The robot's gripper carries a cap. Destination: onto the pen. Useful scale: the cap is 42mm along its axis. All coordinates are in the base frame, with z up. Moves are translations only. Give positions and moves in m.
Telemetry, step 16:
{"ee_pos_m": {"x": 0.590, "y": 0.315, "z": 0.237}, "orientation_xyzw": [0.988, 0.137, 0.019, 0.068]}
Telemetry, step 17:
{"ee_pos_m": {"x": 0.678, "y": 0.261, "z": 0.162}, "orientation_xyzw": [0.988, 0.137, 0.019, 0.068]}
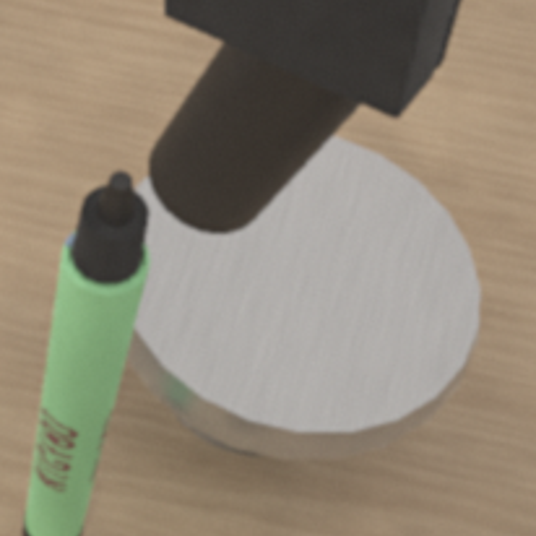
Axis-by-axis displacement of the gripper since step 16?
{"x": 0.088, "y": -0.054, "z": -0.075}
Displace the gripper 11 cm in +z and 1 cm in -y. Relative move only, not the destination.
{"x": 0.000, "y": -0.010, "z": 0.110}
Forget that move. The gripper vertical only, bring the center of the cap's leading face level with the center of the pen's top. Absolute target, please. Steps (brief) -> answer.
Now at {"x": 0.678, "y": 0.261, "z": 0.162}
Move by {"x": 0.000, "y": 0.000, "z": -0.013}
x: 0.678 + 0.000 = 0.678
y: 0.261 + 0.000 = 0.261
z: 0.162 - 0.013 = 0.149
=> {"x": 0.678, "y": 0.261, "z": 0.149}
